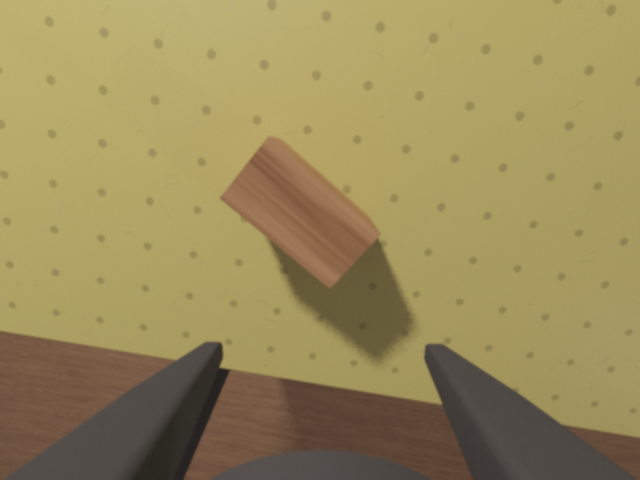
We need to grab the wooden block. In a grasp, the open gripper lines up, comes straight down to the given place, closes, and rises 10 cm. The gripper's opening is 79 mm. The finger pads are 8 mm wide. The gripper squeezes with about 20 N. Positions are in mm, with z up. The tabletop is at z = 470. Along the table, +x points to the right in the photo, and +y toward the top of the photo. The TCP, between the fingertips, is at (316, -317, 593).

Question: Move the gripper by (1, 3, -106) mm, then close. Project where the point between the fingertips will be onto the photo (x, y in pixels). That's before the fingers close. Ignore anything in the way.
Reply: (324, 258)

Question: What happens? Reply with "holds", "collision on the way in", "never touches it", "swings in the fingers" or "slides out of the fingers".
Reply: slides out of the fingers

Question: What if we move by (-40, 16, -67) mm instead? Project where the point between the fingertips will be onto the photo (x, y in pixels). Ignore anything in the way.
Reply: (253, 258)

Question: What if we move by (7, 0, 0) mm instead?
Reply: (341, 351)

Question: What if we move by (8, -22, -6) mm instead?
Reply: (342, 387)
